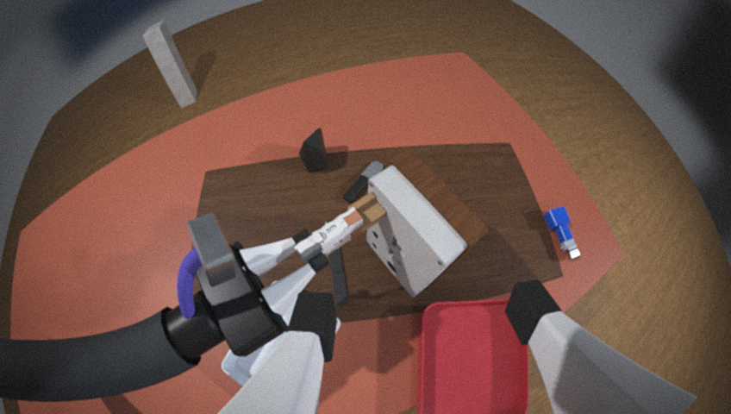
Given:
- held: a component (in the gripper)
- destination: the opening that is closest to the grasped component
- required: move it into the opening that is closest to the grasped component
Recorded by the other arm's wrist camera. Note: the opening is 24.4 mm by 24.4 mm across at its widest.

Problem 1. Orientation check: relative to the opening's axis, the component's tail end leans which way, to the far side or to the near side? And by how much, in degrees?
0°

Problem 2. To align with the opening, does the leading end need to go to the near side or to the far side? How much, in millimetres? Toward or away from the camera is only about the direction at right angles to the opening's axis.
Hard to tell from this view: probably between 11 mm to the near side and 2 mm to the far side. A closer look or another angle would help.

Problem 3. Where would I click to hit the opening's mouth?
(378, 205)

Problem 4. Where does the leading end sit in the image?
(378, 206)

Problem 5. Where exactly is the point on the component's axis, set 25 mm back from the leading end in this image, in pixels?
(358, 219)

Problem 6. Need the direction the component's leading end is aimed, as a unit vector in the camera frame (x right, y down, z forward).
[0.80, -0.53, 0.28]

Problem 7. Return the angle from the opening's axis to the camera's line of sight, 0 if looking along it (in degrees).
71

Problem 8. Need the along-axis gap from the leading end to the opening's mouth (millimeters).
0

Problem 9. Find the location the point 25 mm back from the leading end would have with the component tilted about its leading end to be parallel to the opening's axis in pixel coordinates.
(358, 219)

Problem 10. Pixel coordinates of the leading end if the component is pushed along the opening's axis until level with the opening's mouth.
(378, 205)
